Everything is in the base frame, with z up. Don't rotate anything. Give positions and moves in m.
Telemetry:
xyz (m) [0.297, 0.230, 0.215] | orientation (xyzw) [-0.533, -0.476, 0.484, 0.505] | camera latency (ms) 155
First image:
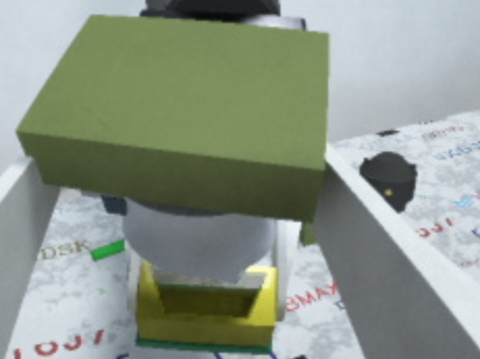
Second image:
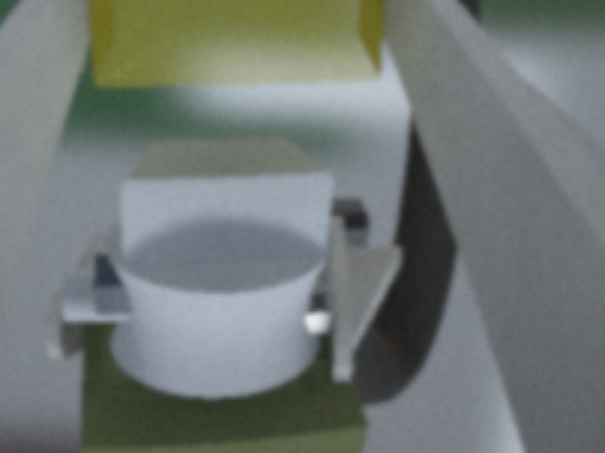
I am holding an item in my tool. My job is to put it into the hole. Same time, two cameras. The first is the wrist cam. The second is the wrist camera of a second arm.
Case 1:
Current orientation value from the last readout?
[-0.533, -0.476, 0.484, 0.505]

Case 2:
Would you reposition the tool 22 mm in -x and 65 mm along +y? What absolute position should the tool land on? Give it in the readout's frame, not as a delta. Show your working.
Now at [0.297, 0.230, 0.215]
Move by [-0.022, 0.065, 0.000]
x: 0.297 - 0.022 = 0.275
y: 0.230 + 0.065 = 0.295
z: 0.215 + 0.000 = 0.215
Answer: [0.275, 0.295, 0.215]
